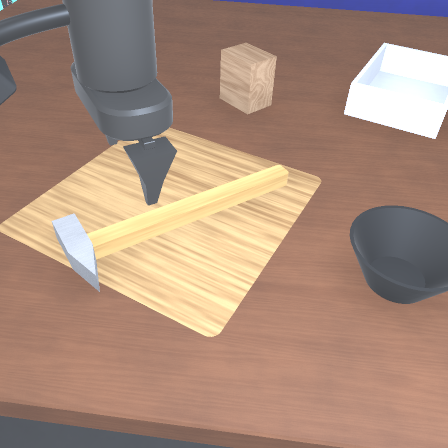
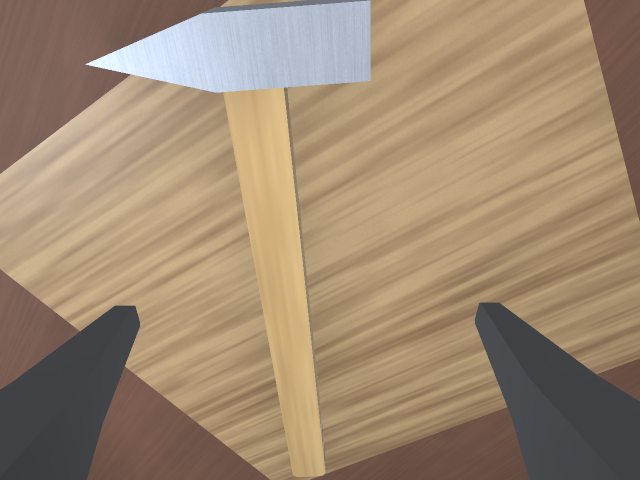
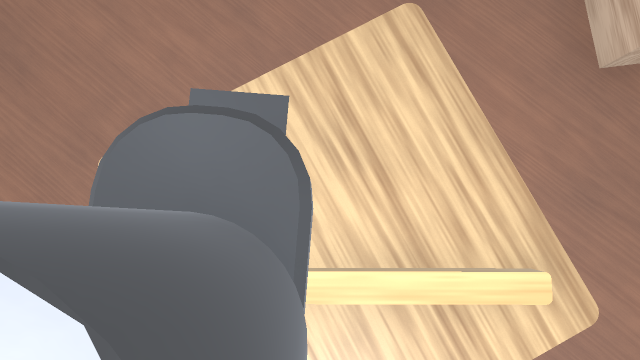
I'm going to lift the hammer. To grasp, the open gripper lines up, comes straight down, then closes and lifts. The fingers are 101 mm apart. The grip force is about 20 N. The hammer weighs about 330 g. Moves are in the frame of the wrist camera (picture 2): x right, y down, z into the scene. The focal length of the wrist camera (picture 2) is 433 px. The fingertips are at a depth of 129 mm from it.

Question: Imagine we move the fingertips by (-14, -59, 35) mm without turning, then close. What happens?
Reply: It's held firmly, and lifts cleanly.

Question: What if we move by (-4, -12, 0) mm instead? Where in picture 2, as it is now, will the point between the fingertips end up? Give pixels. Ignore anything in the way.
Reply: (294, 273)

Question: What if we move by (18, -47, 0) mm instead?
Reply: (368, 156)
